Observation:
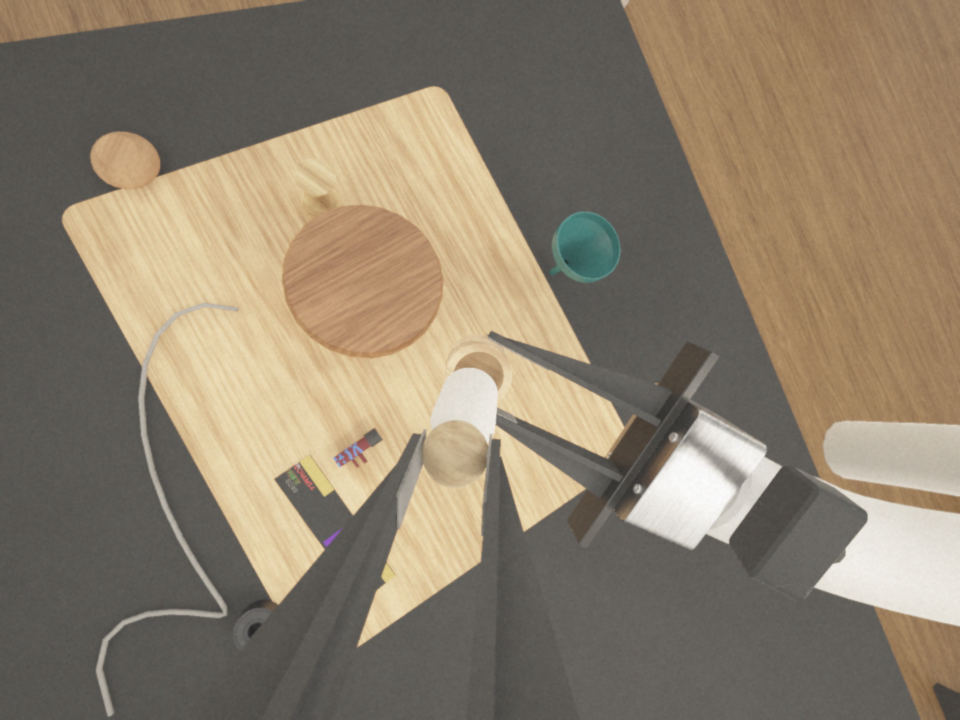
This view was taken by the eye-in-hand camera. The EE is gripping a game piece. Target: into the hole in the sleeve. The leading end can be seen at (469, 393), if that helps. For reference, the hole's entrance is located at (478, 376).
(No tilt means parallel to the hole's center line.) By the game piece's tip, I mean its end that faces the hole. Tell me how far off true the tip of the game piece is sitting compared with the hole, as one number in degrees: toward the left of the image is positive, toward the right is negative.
-6°

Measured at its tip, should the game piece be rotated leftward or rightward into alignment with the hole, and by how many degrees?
Leftward, 6°

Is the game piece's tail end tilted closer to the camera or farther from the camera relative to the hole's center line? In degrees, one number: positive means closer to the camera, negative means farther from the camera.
-3

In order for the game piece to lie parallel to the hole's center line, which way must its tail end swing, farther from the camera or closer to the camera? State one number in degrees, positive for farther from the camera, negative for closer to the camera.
-3
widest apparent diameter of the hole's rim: 51 px
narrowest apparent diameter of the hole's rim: 48 px
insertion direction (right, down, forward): [-0.03, -0.24, 0.97]
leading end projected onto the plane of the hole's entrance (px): (469, 376)
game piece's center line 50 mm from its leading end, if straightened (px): (471, 445)
